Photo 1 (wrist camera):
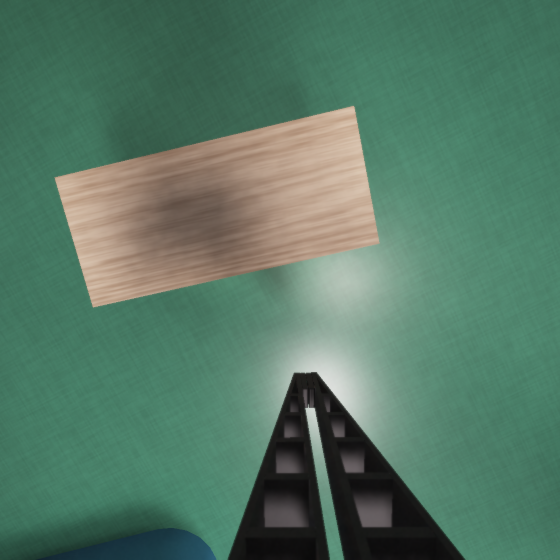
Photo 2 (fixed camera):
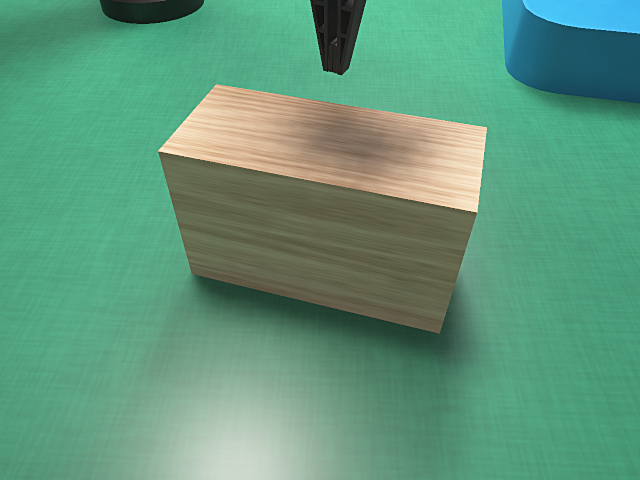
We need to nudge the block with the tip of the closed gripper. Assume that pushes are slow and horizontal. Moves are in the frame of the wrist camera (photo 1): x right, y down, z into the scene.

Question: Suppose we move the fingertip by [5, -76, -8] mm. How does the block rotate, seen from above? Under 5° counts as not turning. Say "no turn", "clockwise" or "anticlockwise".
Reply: anticlockwise

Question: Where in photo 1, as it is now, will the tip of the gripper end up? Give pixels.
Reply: [318, 212]

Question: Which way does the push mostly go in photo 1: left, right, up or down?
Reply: up

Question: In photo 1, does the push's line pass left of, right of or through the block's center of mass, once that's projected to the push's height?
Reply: Right of it

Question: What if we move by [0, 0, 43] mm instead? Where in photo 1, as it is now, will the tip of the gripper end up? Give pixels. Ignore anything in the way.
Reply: [298, 354]

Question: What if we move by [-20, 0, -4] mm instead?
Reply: [261, 384]

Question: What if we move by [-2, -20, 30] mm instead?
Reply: [297, 326]

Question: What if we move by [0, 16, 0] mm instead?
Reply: [305, 415]
